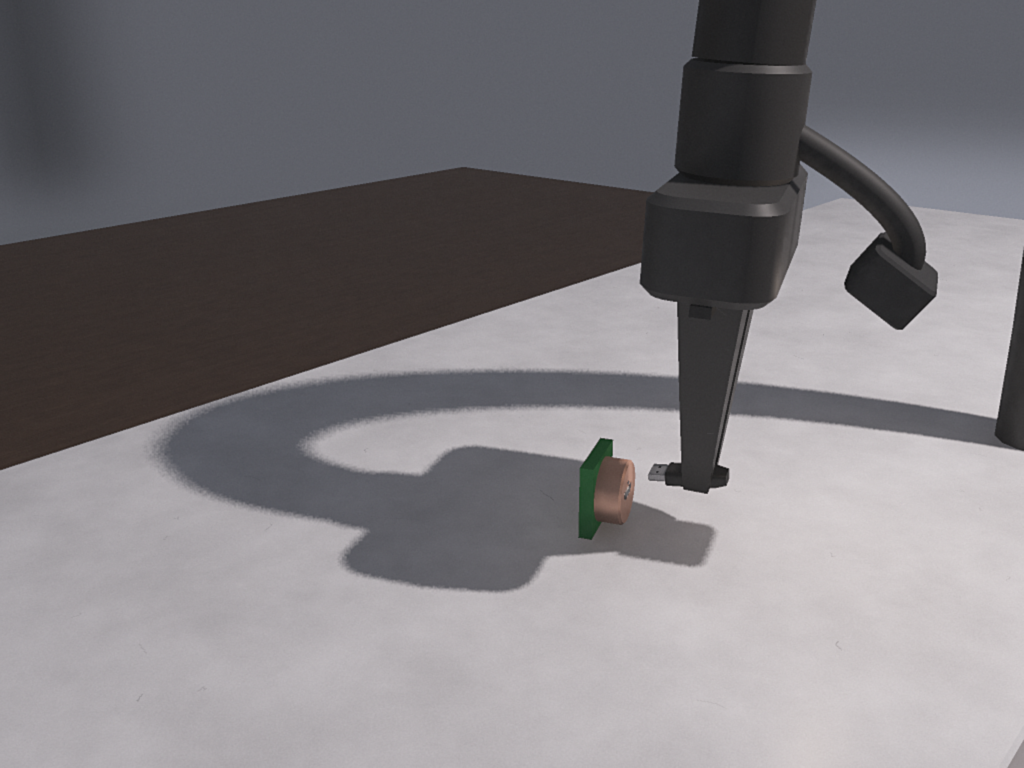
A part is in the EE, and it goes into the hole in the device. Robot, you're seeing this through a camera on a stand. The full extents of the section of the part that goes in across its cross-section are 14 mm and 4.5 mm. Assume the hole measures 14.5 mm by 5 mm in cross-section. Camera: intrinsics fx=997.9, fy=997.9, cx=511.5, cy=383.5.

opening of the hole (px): [627, 491]
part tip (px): [650, 472]
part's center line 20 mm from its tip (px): [688, 475]
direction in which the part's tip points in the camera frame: [-0.93, -0.02, 0.35]
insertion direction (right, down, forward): [-0.94, -0.12, 0.32]
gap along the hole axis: 10.4 mm
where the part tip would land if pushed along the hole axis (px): [631, 470]
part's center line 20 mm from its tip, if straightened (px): [688, 478]
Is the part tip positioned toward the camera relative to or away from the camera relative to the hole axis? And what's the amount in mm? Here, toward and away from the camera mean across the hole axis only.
Hard to tell from this view: probably between 6.0 mm toward and 6.0 mm away. A closer look or another angle would help.
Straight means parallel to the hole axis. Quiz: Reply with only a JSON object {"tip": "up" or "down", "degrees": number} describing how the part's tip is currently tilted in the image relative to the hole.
{"tip": "down", "degrees": 5}
